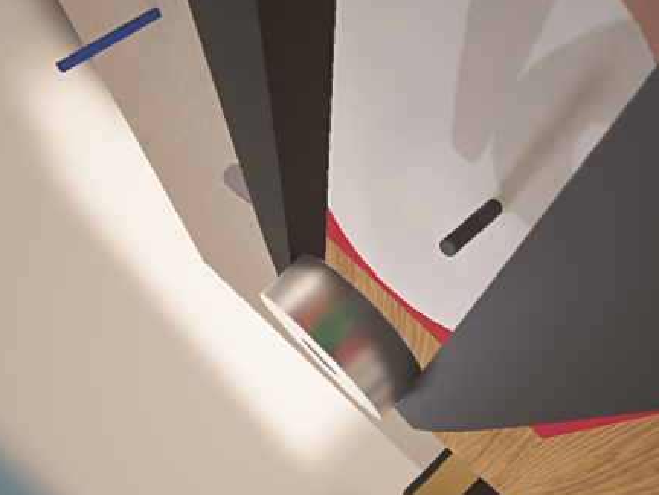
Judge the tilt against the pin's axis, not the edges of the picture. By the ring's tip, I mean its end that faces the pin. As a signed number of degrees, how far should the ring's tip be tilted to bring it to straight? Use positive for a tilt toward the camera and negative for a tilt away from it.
-10°
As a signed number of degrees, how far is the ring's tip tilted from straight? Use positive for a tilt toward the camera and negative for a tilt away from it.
+10°
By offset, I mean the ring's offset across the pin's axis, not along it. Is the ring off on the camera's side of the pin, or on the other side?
the camera's side
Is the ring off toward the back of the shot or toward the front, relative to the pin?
Toward the front
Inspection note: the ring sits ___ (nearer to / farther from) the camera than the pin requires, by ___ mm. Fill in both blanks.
Nearer to, 4.9 mm
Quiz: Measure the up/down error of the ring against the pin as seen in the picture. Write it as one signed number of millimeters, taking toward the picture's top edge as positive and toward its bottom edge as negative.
+1.3 mm
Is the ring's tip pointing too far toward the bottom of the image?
No
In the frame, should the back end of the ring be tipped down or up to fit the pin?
up
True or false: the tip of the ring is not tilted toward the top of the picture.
False
